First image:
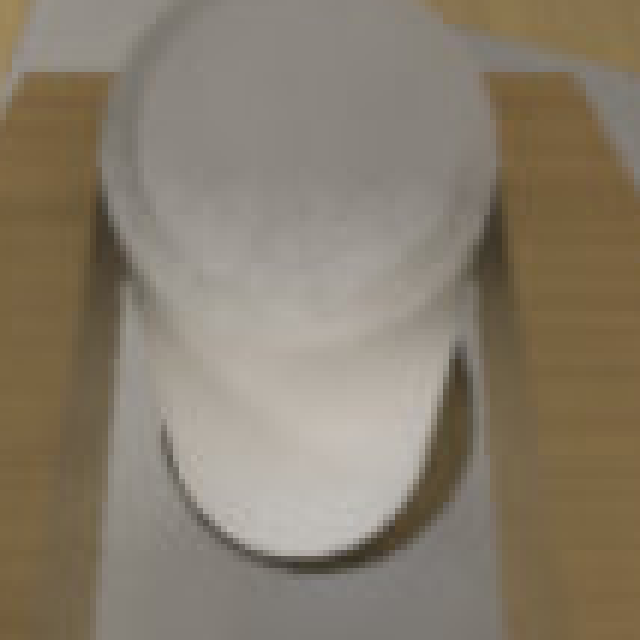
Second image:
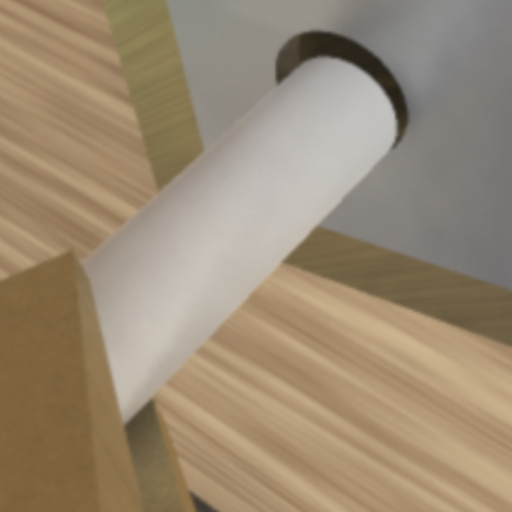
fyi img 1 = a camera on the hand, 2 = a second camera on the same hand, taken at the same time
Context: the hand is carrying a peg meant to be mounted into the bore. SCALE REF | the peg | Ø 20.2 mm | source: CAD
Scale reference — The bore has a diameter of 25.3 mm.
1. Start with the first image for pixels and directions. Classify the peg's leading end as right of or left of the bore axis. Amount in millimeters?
1 mm left

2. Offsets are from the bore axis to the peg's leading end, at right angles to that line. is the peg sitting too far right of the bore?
no

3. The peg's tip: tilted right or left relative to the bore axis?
Left

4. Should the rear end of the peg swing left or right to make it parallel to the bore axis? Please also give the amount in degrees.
3° left
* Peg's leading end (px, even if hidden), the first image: x=299, y=429
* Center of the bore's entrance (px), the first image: x=317, y=410
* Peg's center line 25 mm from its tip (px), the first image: x=299, y=367
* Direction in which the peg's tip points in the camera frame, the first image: [0.00, 0.40, 0.92]
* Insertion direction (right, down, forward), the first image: [0.05, 0.40, 0.91]
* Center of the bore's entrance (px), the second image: x=339, y=95
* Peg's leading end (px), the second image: x=348, y=104
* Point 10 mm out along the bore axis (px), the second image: x=306, y=129
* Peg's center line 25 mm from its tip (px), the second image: x=260, y=188
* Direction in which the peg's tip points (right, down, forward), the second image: [0.67, -0.57, 0.48]
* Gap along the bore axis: 1 mm
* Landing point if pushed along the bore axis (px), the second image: x=349, y=102
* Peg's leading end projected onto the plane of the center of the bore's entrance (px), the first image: x=299, y=430

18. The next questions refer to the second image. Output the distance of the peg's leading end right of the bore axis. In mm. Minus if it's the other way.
2

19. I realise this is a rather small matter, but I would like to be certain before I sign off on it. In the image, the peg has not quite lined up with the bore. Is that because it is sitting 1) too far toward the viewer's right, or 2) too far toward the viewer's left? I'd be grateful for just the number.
1
